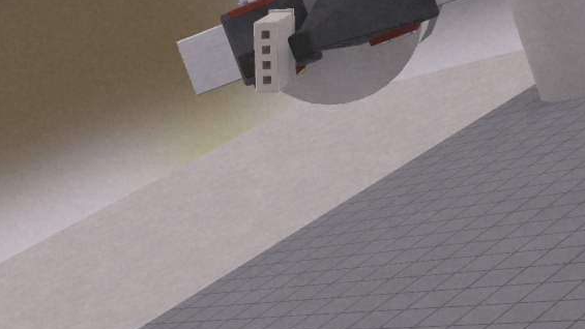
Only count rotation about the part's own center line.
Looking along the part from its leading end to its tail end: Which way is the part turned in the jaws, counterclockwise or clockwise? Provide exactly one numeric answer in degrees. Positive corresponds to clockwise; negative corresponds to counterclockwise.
19
